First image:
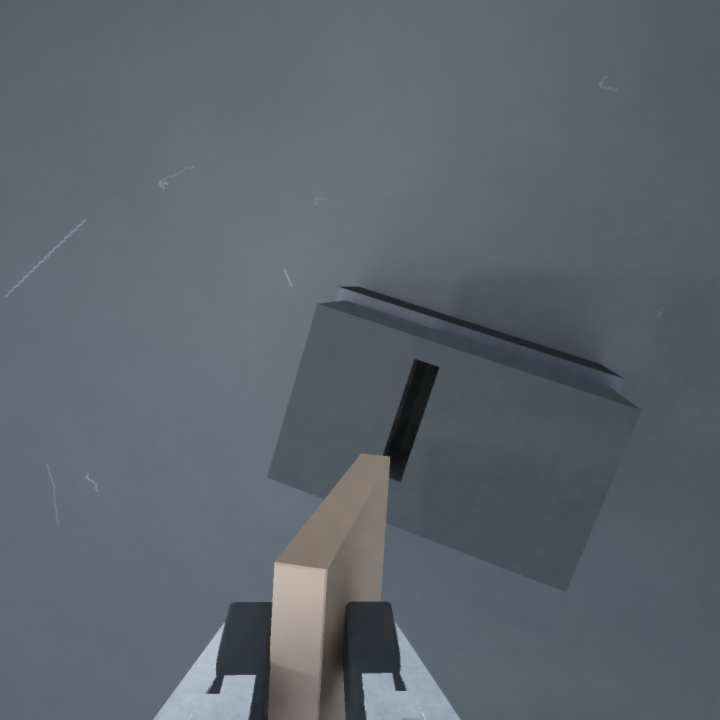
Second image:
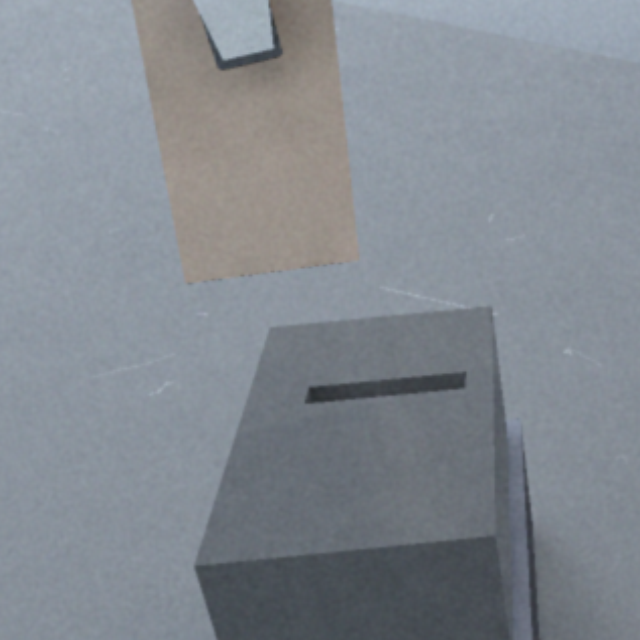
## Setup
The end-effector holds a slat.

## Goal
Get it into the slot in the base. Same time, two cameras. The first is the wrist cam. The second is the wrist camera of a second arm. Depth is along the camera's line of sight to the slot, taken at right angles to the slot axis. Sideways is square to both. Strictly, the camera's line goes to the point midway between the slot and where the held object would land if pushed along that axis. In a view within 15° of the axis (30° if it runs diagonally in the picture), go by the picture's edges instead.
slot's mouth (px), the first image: [407, 421]
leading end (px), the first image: [370, 528]
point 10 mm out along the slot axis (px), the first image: [402, 431]
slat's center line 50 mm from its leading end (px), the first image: [299, 687]
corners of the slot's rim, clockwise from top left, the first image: [414, 358], [439, 366], [400, 482], [376, 473]
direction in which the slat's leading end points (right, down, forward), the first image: [0.18, -0.06, 0.98]
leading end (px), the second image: [272, 265]
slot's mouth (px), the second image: [386, 387]
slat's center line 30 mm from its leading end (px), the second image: [248, 101]
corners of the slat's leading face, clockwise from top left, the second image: [183, 270], [354, 248], [359, 261], [185, 284]
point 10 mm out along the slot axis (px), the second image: [377, 342]
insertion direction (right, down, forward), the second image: [0.07, 0.85, 0.52]
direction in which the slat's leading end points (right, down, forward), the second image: [0.00, 0.86, 0.52]
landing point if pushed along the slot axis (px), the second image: [302, 398]
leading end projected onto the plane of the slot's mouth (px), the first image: [391, 481]
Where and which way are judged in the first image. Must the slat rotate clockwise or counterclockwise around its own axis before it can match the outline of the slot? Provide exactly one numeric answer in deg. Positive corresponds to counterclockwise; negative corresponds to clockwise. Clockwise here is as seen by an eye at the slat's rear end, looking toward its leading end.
-14
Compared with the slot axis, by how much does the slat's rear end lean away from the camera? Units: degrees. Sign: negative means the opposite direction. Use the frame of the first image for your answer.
-4
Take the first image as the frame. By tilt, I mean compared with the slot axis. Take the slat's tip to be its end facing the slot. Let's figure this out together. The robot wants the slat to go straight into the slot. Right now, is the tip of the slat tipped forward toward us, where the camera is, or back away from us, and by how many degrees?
Back away from us, 4 degrees.
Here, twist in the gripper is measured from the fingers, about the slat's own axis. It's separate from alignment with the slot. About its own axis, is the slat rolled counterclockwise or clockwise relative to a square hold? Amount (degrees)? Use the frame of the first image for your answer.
clockwise, 2°
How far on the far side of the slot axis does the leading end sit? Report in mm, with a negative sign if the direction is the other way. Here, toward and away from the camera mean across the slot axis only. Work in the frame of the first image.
15.8
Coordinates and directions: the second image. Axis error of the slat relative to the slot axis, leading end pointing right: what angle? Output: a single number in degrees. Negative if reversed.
-4
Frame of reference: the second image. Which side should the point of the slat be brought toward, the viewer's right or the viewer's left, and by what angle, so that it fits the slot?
The viewer's right, 4°
